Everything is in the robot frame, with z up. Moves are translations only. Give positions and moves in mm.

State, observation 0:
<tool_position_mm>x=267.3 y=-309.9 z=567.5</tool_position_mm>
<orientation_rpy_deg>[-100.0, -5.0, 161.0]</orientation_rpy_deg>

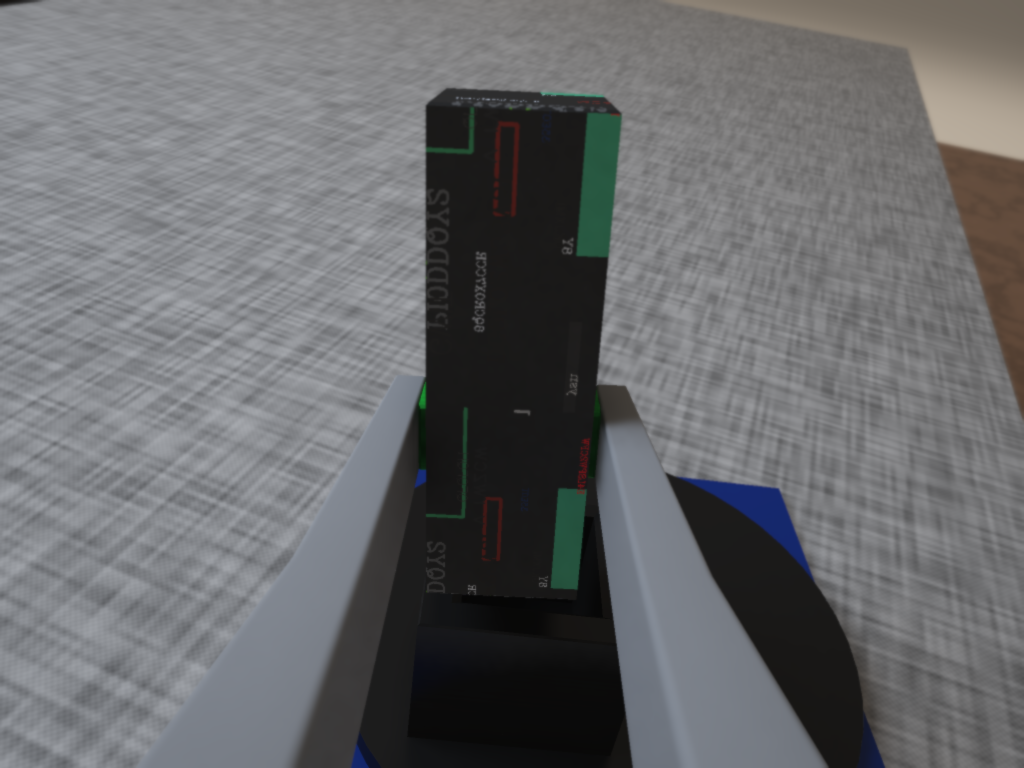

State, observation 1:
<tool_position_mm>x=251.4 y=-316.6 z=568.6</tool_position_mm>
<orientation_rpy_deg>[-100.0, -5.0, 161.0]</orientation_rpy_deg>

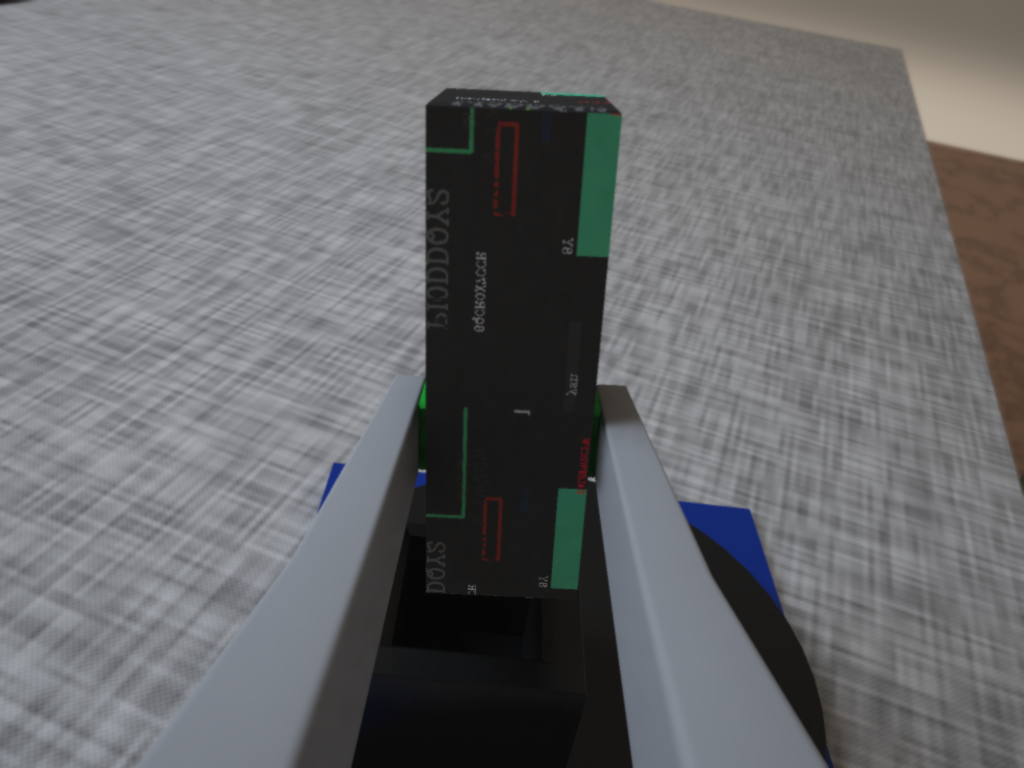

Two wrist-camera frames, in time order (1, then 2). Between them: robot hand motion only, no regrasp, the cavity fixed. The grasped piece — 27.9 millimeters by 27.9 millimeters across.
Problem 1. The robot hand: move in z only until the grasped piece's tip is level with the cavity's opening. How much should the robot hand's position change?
x=0.0 y=0.0 z=-13.1
